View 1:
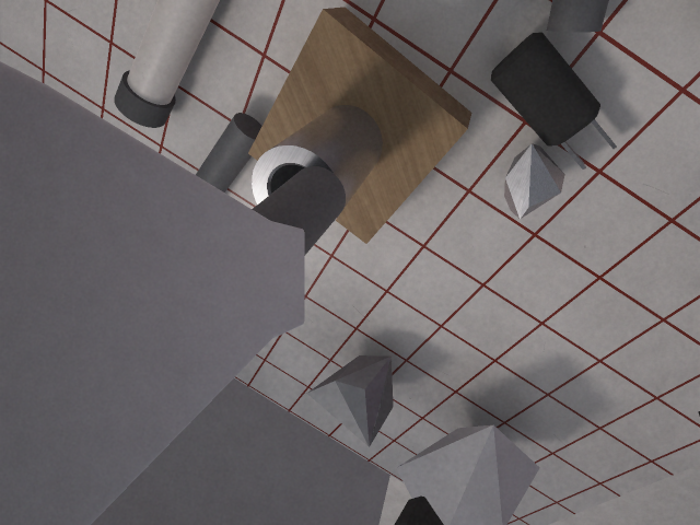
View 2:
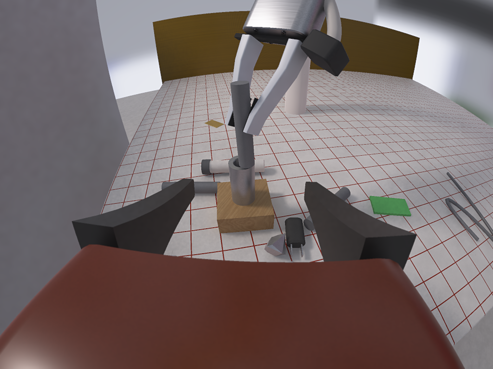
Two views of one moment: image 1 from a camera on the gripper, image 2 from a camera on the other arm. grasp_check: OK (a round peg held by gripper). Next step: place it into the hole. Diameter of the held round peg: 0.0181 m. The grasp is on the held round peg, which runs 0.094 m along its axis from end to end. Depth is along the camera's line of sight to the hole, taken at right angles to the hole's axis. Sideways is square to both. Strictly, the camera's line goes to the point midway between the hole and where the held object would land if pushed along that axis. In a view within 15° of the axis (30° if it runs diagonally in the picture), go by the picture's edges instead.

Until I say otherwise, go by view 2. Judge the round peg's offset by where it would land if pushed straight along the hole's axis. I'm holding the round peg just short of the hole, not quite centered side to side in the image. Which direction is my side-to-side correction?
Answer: Leftward.

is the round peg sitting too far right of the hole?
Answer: yes

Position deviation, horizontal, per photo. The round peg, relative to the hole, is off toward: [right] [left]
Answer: Right

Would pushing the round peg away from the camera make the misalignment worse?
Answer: No

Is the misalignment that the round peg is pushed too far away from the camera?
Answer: No

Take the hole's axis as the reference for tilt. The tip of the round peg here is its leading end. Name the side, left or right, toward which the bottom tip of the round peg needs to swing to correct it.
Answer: left

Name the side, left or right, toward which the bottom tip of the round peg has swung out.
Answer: right

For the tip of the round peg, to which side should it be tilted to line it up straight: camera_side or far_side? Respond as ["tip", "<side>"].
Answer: ["tip", "far_side"]
